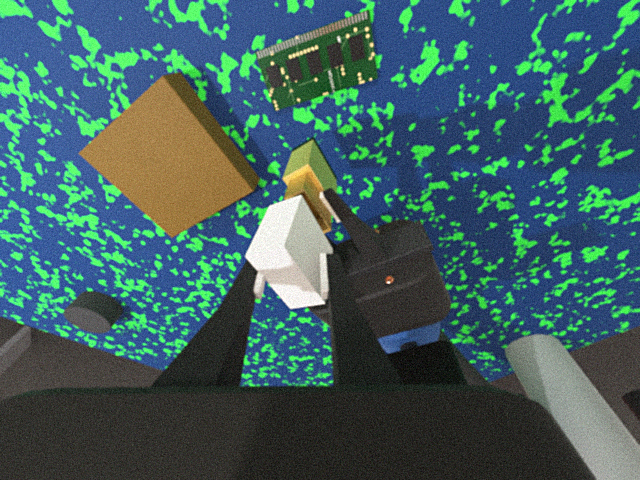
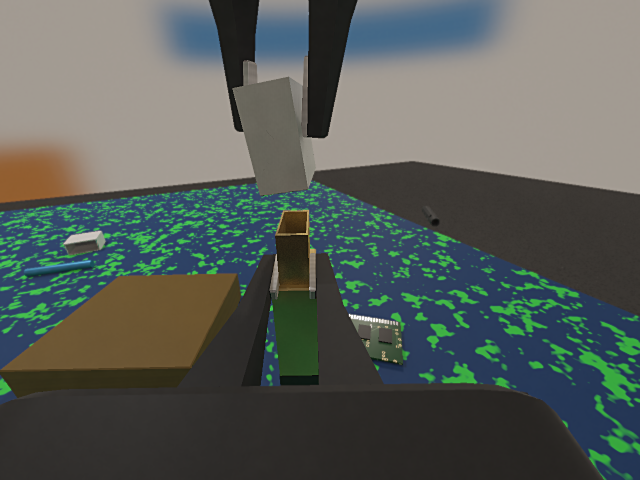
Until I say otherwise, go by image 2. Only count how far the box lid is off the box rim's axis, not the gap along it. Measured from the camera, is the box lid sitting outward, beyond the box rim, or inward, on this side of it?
Outward
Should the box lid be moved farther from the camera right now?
No
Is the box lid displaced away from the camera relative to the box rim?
Yes
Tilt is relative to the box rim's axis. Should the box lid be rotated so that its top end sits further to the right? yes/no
yes
